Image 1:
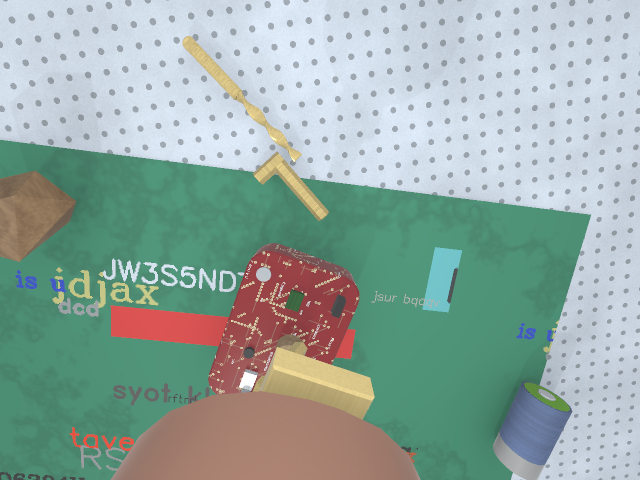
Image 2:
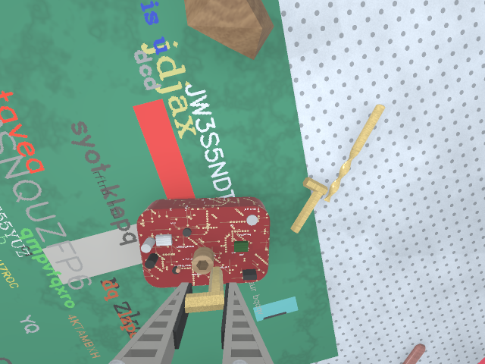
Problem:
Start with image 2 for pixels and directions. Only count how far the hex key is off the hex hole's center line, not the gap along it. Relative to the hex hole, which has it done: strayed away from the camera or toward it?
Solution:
away

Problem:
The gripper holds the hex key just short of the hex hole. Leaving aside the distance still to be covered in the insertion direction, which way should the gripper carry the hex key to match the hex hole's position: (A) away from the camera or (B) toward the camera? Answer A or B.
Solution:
B

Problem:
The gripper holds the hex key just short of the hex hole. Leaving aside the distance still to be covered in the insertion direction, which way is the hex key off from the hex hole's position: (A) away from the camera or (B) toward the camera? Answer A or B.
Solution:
A

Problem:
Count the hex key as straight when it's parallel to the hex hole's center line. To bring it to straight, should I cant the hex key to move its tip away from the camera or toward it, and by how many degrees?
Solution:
Tip toward the camera, 19.3°

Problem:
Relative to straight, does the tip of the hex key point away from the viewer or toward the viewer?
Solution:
away

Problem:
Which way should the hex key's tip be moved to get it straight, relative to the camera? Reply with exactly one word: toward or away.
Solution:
toward

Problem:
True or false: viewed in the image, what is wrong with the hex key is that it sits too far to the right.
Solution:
True

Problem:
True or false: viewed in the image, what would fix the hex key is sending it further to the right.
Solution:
False

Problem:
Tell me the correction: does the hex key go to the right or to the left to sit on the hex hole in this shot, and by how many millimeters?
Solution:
To the left, 9.5 millimeters
